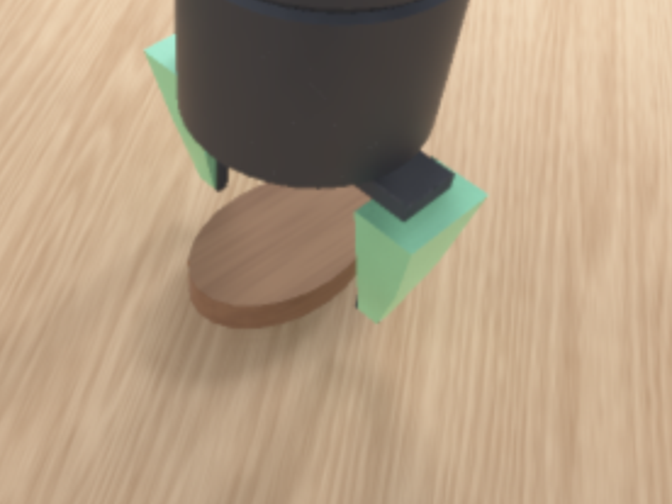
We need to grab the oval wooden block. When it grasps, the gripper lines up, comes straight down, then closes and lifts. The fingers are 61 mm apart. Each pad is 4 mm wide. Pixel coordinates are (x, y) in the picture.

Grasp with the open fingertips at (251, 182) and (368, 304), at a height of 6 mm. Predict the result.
It's held firmly, and lifts cleanly.
